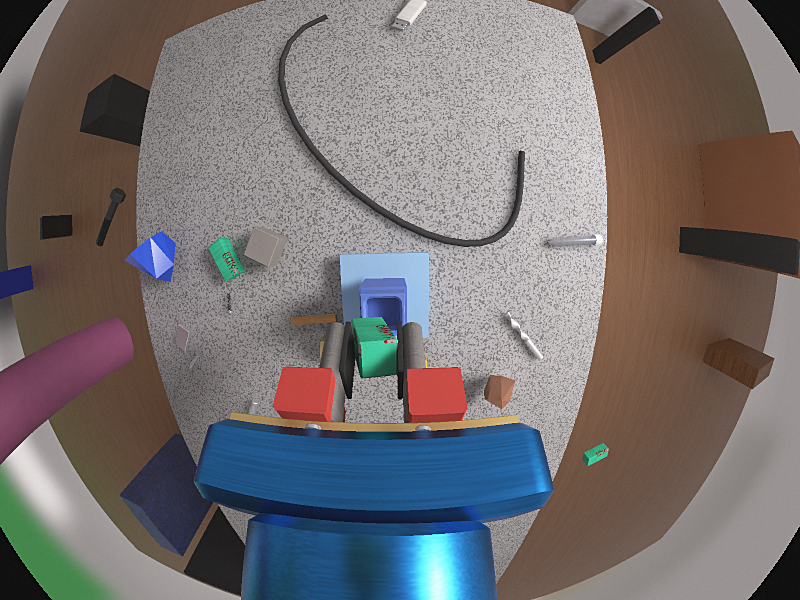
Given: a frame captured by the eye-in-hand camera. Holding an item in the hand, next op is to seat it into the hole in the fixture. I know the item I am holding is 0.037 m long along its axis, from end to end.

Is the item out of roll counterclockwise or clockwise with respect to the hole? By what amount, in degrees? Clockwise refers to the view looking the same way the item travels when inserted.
1° clockwise

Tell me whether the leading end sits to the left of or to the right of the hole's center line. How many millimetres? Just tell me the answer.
7.1 mm left

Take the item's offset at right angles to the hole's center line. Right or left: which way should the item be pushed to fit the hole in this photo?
It should be pushed to the right.

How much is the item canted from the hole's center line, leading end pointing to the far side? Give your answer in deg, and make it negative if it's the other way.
3

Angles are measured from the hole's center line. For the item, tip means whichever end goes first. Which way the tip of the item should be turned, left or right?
It should be turned to the right.

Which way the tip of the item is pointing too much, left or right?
It points too much to the left.

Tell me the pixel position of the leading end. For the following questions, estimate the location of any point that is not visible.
(366, 332)

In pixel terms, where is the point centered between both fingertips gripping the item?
(375, 337)

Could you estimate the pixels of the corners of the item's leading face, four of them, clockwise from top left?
(352, 319), (379, 318), (380, 343), (354, 345)

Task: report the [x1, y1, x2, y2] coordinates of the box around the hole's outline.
[365, 298, 400, 331]

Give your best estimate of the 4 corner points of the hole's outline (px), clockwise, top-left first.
(365, 298), (399, 298), (400, 331), (366, 331)

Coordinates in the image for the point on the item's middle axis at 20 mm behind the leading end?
(372, 345)

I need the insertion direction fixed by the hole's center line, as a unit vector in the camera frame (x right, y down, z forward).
[-0.02, -0.22, 0.98]

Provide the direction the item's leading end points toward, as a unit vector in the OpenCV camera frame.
[-0.24, -0.20, 0.95]

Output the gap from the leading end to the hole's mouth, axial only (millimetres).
33.6

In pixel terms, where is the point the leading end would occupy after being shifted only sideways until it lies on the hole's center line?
(380, 332)

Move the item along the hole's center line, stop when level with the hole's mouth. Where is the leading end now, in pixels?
(371, 314)
